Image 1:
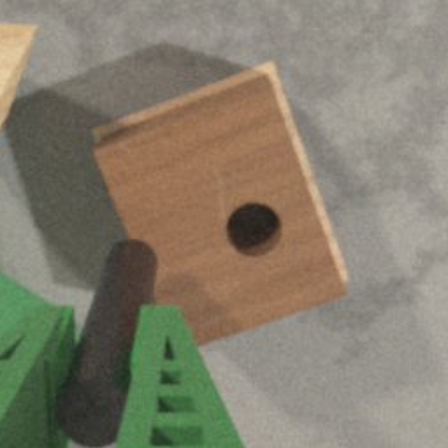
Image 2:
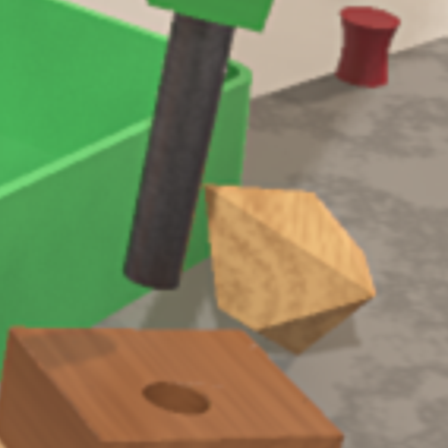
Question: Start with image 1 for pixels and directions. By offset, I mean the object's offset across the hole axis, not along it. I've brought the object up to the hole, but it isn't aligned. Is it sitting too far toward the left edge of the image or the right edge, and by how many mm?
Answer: The left edge, 22.4 mm

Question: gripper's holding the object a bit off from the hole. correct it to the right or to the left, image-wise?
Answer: to the right

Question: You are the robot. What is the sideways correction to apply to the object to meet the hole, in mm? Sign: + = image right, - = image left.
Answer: +22.4 mm

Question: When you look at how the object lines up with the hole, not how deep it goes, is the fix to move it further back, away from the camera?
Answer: No

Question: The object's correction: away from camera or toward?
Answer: Toward the camera.

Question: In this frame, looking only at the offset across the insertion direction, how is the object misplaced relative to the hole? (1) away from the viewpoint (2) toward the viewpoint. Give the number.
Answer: 1
